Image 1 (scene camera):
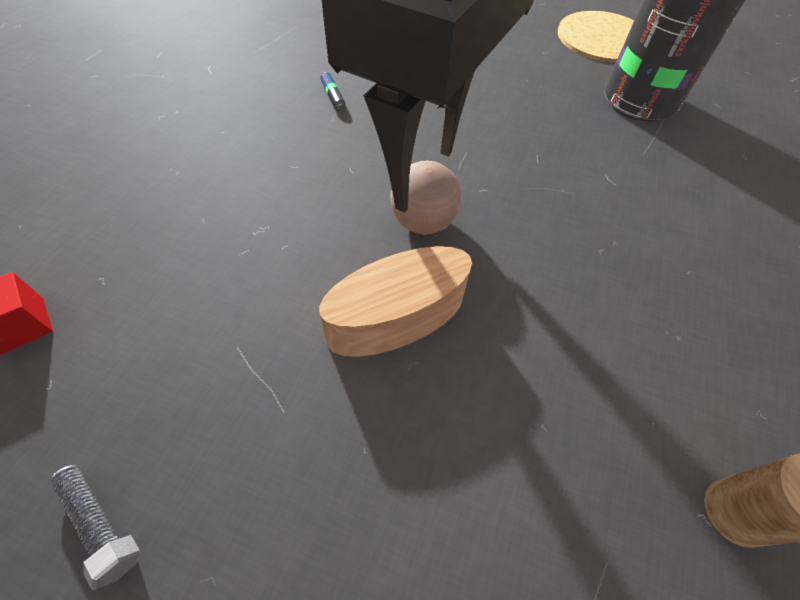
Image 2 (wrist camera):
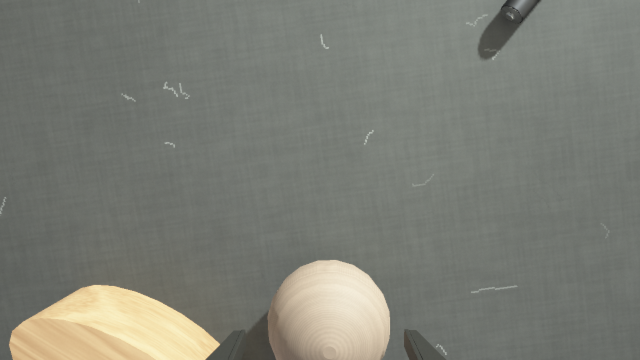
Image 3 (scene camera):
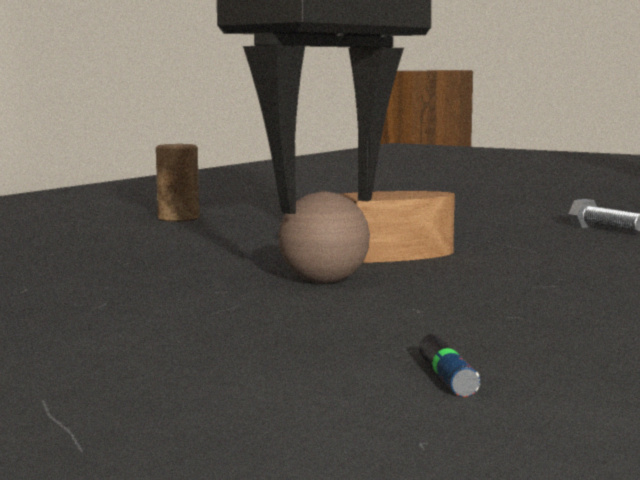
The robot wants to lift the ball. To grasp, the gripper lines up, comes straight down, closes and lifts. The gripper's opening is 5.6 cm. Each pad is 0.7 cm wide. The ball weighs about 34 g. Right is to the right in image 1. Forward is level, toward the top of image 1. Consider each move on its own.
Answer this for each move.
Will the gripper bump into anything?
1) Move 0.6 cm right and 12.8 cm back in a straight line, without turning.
Yes.
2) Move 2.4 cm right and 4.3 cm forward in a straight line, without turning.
Yes.
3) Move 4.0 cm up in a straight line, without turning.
No.
